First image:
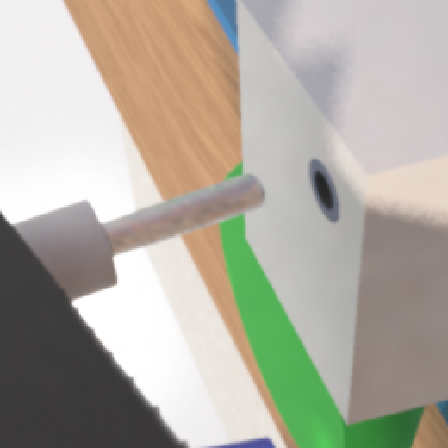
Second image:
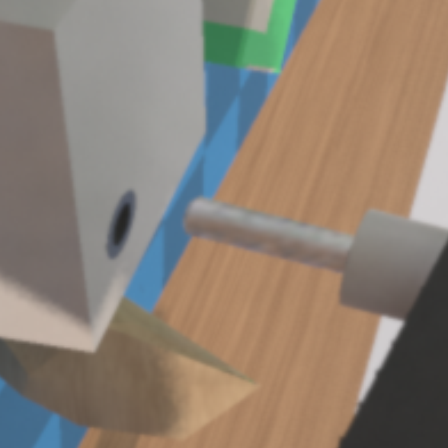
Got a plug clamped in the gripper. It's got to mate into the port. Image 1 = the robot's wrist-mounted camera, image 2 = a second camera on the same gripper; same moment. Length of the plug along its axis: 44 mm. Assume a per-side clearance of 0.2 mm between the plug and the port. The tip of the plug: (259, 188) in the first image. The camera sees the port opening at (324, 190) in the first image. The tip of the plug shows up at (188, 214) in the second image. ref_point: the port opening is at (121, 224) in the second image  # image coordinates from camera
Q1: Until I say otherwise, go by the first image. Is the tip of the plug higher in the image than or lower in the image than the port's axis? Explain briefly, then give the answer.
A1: Tip at (259, 188), port at (324, 190)
Gap along the axis ≈ 5.9 mm
Pushed straight in, it lands at (313, 174)
Its miss has a component of 18.6 px up in the image
Scale that way ≈ 9.53 px/mm
Offset = 18.6 / 9.53 = 2.0 mm
Answer: Higher
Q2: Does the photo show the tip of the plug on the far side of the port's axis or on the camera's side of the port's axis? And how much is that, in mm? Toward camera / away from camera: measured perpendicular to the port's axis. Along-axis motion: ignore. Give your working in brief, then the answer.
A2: The first image: tip at (259, 188), port at (324, 190)
The second image: tip at (188, 214), port at (121, 224)
Let g be the gap along the axis, d the offset away from the first image's camera, and s the offset downward in the first image
s ≈ -2.0 mm
In the first image it looks 6.1 mm out along the axis: 0.95 g + 0.3 d = 6.1
In the second image it looks -2.1 mm across the axis (down is positive): -0.98 d + 0.21 s = -2.1
Solving: g = 5.9 mm, d = 1.7 mm
Answer: Far side, 1.7 mm
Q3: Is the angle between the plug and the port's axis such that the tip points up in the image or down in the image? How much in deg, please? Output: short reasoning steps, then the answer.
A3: Tip at (259, 188)
20 mm back along its center line: (83, 248)
If it were straight, that would be at (79, 237)
The difference has a component of 11.4 px down in the image
At about 9.31 px/mm, that's 11.4 / 9.31 = 1.2 mm
Its back end leans asin(1.2 / 20) = 3° that way, so its tip points up in the image
Answer: Up, 3°
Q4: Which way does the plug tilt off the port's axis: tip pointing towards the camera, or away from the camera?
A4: Away
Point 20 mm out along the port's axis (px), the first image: (138, 240)
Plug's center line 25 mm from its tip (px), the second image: (421, 273)
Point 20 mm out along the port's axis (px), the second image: (317, 257)
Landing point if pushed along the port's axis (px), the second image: (131, 204)
